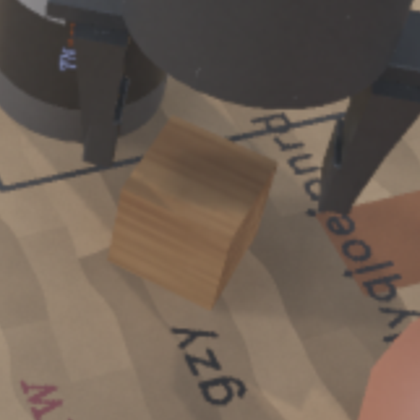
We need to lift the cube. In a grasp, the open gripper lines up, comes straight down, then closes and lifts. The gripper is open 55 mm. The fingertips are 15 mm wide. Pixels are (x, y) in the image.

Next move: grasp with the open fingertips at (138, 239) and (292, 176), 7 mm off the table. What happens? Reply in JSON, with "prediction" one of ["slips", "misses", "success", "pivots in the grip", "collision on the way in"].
{"prediction": "collision on the way in"}
